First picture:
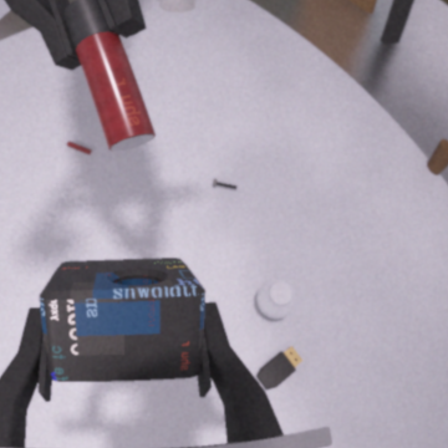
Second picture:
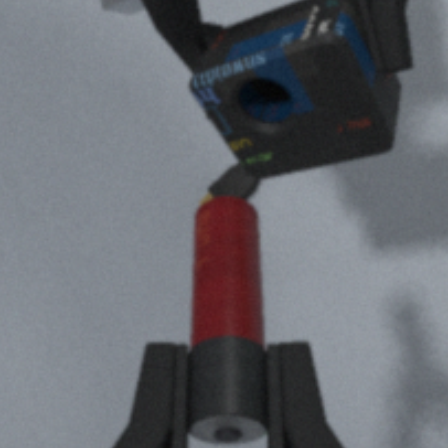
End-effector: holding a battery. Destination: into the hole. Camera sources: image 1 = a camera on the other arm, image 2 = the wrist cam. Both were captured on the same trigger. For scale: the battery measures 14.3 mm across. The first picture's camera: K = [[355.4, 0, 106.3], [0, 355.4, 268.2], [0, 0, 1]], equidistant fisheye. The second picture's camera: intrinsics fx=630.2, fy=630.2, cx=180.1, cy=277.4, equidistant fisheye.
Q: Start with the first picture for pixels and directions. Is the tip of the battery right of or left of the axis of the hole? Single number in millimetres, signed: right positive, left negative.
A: 0

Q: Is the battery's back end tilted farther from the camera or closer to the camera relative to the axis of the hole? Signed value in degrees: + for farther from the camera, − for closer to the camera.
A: +8

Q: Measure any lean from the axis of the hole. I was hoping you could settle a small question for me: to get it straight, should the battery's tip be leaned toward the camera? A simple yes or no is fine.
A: No

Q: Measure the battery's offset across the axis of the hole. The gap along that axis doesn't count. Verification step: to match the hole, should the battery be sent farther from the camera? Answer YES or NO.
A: NO

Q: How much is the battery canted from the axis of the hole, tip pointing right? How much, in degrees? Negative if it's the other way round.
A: +15
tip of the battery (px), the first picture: (132, 143)
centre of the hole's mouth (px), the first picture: (137, 276)
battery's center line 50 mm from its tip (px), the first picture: (84, 8)
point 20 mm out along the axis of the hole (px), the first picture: (135, 208)
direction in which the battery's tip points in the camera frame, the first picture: [0.29, 0.95, 0.09]
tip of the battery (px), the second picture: (226, 217)
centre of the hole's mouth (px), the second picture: (264, 105)
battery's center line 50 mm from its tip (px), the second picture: (227, 431)
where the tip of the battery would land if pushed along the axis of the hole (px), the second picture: (268, 111)
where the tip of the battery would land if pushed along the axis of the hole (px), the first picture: (136, 274)

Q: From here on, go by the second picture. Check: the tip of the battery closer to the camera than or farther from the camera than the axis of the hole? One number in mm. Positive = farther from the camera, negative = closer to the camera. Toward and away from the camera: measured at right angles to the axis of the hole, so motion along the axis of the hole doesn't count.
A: +1

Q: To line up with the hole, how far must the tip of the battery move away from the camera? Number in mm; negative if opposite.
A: -1
